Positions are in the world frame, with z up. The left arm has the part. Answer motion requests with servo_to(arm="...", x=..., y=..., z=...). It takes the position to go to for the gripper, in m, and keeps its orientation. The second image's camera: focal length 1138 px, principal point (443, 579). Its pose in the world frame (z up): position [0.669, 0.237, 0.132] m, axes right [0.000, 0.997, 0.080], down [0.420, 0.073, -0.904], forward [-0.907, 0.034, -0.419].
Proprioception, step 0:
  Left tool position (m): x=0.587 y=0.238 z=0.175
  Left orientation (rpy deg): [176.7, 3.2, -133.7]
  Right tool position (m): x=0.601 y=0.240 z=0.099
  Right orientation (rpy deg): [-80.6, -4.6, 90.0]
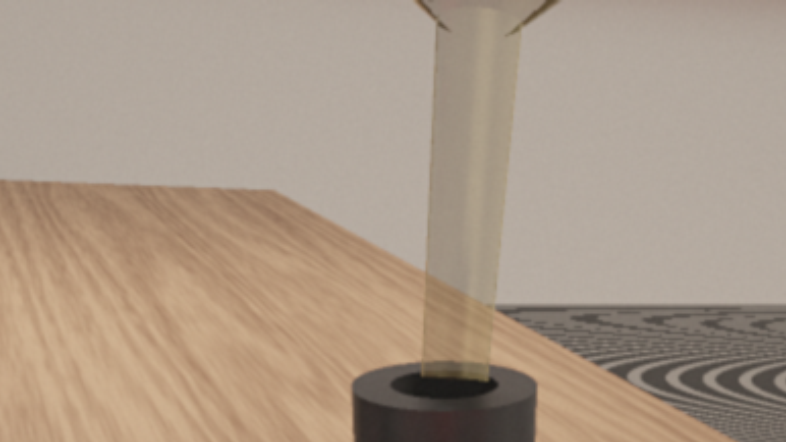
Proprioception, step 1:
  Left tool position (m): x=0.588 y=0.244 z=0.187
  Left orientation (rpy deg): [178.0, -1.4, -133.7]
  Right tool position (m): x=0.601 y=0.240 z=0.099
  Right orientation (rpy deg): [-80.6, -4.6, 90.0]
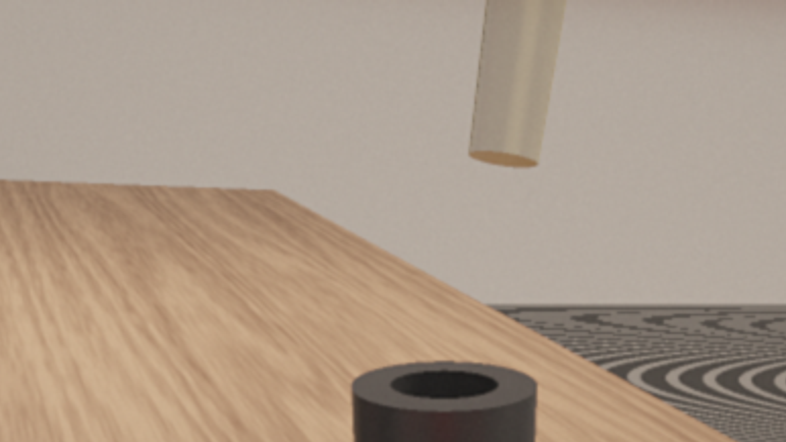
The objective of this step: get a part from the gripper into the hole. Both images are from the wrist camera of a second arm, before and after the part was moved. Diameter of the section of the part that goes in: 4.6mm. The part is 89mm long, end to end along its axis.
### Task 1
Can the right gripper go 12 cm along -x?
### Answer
servo_to(arm="right", x=0.481, y=0.240, z=0.099)
